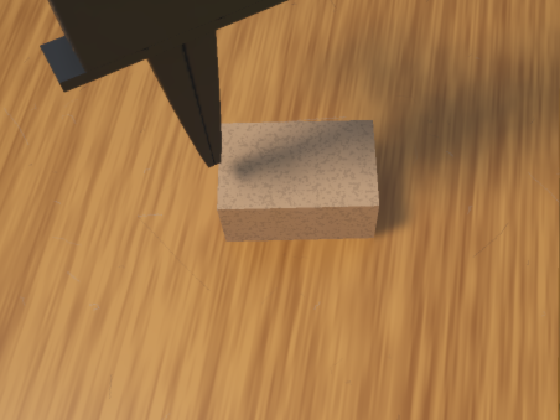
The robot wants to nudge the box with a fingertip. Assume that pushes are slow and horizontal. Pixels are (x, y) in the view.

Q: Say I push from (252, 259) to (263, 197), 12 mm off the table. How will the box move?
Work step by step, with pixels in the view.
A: In the view, it goes mostly up.
The center of mass is at (298, 181). Projected to the push's height, it's at (298, 188).
The push's line passes left of the center of mass.
Pushing up, left of the center of mass, turns it clockwise.
Answer: It slides, and turns clockwise by about 25° (seen from above).
